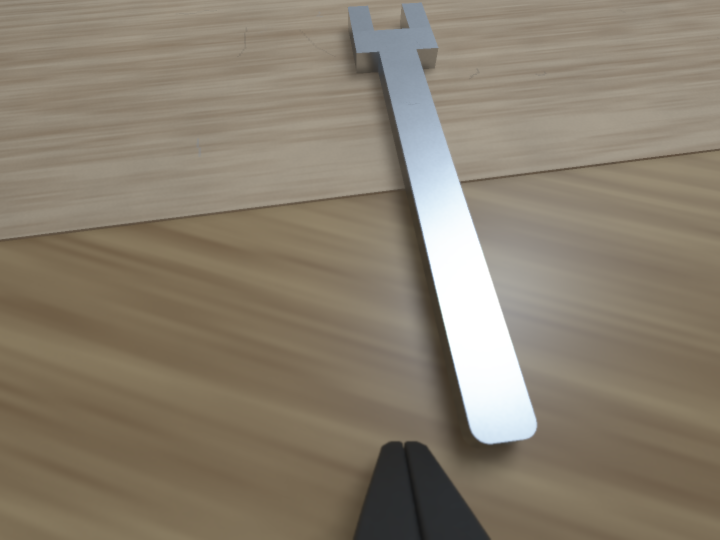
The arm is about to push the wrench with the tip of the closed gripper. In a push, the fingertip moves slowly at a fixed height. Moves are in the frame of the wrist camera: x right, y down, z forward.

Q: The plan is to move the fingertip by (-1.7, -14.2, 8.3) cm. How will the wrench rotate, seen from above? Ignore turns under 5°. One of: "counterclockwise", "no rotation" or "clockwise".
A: no rotation

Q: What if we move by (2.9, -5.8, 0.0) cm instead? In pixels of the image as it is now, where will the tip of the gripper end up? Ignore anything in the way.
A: (536, 180)
